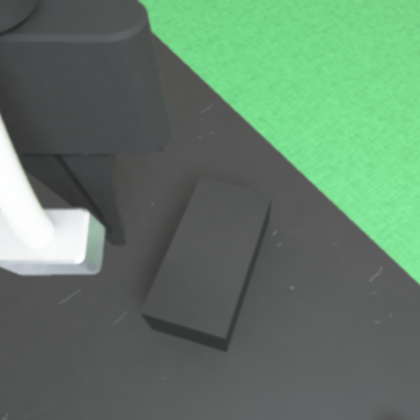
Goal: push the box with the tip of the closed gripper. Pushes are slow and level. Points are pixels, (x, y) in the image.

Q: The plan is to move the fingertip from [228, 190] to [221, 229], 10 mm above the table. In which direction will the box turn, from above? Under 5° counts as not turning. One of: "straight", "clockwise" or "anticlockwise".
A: straight

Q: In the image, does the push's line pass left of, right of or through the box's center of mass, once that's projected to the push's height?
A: Through it

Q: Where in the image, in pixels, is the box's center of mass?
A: [213, 261]

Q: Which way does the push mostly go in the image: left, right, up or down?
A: down
